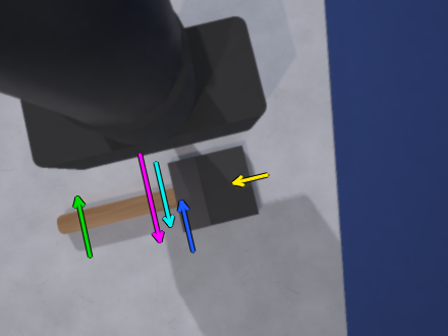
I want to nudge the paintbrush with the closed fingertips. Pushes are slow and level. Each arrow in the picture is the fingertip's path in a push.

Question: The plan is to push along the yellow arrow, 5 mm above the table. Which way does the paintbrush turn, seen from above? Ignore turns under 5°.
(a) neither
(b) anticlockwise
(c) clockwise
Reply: a

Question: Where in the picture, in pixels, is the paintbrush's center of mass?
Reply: (180, 196)

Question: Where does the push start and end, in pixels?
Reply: From (266, 175) to (234, 182)
